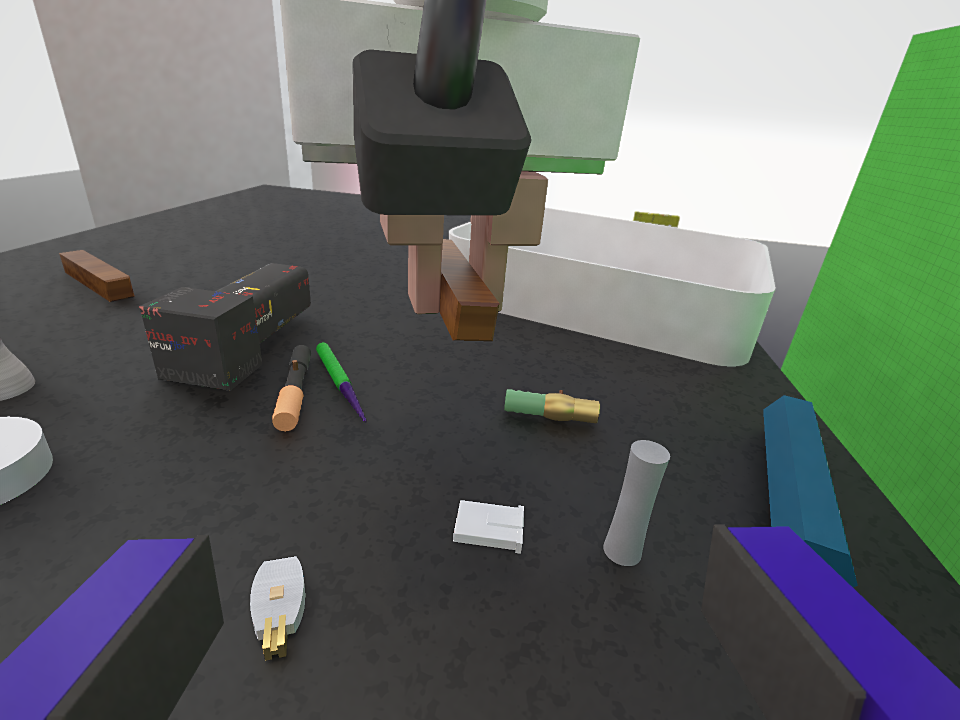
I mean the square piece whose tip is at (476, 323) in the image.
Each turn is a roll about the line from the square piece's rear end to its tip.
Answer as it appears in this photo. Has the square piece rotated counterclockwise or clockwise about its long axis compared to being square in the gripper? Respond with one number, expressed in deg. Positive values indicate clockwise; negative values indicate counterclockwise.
4
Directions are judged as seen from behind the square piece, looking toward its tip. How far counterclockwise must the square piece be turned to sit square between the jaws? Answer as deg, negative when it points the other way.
-4
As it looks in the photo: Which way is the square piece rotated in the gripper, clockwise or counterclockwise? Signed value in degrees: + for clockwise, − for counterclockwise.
4
